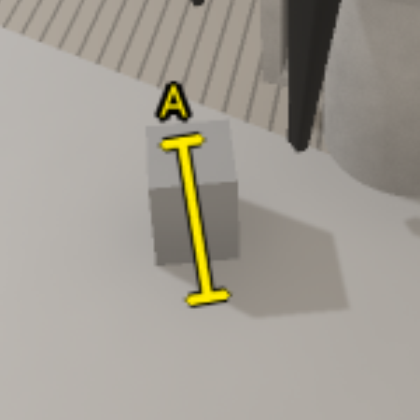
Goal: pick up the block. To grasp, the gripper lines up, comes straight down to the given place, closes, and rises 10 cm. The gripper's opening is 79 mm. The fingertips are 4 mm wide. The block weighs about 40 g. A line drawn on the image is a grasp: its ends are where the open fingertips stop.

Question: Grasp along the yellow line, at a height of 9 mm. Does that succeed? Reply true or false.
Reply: true
